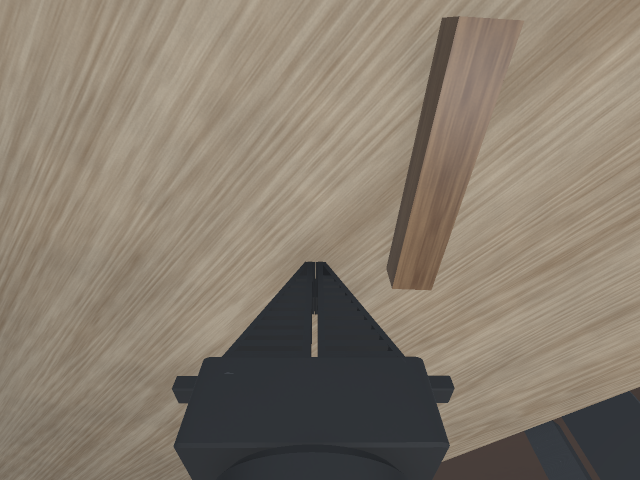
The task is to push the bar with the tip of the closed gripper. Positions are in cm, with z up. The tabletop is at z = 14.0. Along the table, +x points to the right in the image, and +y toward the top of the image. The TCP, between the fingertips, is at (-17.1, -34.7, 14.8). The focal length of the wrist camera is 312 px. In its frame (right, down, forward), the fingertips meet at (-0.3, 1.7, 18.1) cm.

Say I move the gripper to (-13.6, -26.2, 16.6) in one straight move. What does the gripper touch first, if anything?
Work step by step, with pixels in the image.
Path of the gripper's tip: (315, 270) to (404, 125)
Height above the table: 0.8 cm to 2.6 cm
Nothing is in the way.
Answer: Nothing

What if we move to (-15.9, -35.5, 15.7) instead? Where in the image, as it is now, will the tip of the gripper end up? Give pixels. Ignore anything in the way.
(335, 289)

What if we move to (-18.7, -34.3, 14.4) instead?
(286, 259)

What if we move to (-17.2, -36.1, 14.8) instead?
(313, 286)

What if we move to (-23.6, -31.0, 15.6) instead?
(181, 221)

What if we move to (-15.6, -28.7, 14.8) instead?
(346, 170)

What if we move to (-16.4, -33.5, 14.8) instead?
(327, 252)
